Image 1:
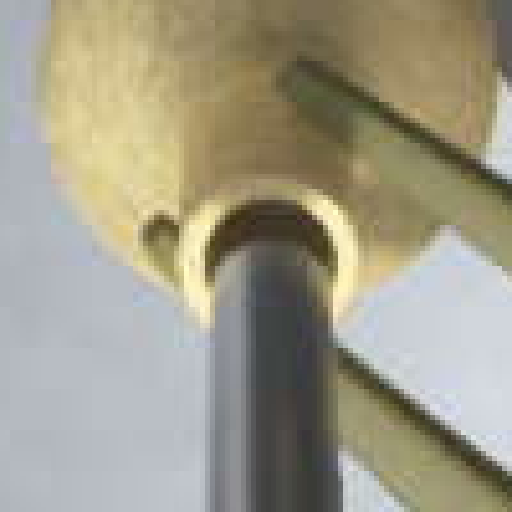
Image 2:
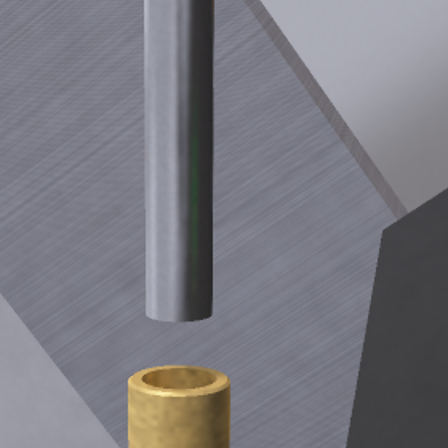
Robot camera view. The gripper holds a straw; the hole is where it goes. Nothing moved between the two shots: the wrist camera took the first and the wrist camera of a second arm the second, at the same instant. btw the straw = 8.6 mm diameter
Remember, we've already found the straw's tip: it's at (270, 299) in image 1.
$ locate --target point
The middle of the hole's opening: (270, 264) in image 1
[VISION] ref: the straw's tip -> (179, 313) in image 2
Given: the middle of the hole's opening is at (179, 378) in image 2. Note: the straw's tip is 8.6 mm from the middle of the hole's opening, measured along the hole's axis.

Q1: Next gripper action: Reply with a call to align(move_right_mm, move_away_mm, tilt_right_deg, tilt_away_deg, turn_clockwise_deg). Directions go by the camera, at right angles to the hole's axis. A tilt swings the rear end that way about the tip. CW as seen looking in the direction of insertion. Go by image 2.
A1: align(0.0, 0.0, 0, 0, 0)
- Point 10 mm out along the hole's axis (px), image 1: (270, 305)
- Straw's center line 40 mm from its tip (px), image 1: (273, 488)
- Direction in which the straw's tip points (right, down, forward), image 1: [0.01, -0.38, 0.92]
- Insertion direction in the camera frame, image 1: [0.01, -0.38, 0.92]
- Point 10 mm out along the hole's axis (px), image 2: (179, 303)
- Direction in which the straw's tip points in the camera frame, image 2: [0.00, 0.96, 0.27]
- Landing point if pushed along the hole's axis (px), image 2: (179, 378)
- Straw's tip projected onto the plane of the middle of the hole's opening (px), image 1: (270, 264)
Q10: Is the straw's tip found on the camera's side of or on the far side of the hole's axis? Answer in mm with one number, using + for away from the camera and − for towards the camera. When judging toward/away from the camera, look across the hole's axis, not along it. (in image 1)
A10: 0.0
